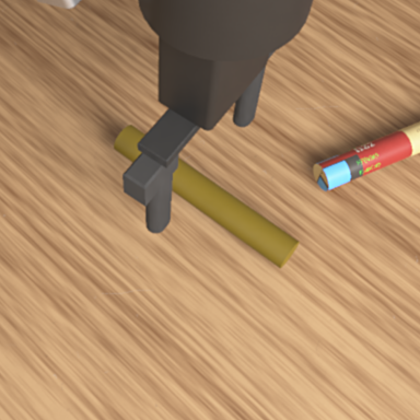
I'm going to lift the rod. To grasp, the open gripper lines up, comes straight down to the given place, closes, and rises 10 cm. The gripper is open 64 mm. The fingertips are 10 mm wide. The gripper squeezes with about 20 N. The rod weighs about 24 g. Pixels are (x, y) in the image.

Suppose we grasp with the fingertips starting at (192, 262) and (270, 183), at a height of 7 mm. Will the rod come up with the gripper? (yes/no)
yes
